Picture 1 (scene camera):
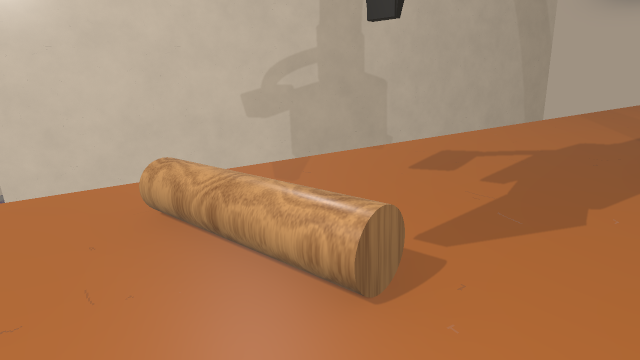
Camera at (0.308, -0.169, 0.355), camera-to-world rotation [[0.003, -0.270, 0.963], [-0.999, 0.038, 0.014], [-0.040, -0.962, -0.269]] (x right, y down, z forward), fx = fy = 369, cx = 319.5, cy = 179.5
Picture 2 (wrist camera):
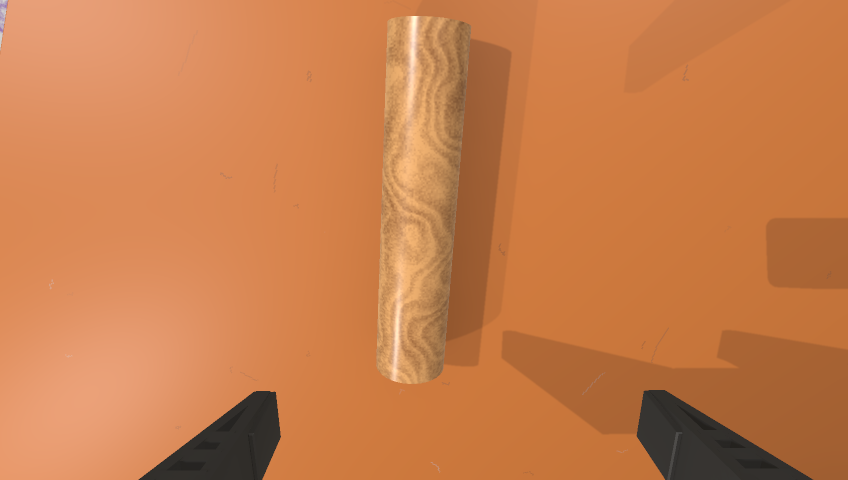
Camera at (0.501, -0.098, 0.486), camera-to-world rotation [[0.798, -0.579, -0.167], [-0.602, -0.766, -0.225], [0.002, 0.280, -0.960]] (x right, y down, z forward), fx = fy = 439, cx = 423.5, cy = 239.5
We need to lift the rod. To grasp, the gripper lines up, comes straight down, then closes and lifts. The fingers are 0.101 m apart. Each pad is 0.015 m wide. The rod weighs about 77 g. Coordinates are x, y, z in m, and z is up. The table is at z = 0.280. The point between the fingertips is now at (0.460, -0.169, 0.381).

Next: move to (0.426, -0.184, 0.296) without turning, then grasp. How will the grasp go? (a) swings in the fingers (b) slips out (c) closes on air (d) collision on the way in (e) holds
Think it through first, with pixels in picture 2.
Open fingertips: (303, 356) and (511, 355)
Their height above the table: 0.016 m
Way in: clear.
The fingers overlap it by 0.017 m from their tips.
Width at the pads: 0.033 m
Once gripped, the pads press on it about 5° from head-on.
Weight: about 77 g
Center of mass: (418, 212), 0.072 m horizontally from the middle of where it's gripped
The pads can hold that.
Answer: e

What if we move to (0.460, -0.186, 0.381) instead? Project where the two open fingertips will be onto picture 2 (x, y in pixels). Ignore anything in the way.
(320, 456) and (669, 454)

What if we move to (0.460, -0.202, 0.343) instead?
(370, 408) and (635, 407)

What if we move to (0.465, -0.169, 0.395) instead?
(276, 441) and (685, 440)

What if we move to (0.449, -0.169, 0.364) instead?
(269, 396) and (582, 396)

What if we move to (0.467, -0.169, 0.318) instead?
(338, 305) and (581, 305)
